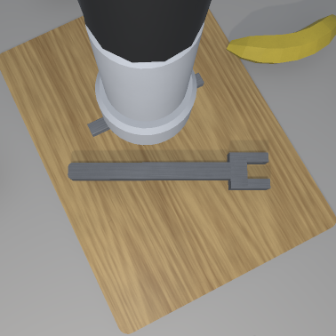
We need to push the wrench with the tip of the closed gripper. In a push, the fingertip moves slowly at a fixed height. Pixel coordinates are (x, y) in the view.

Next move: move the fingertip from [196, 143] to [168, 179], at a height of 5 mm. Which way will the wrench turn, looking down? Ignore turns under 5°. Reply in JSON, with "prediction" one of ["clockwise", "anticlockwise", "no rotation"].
{"prediction": "no rotation"}
